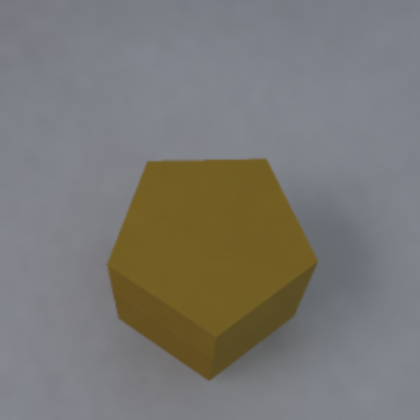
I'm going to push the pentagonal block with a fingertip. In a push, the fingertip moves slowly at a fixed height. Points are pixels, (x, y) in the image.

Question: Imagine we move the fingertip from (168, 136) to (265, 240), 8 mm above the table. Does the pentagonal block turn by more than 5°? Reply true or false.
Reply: true
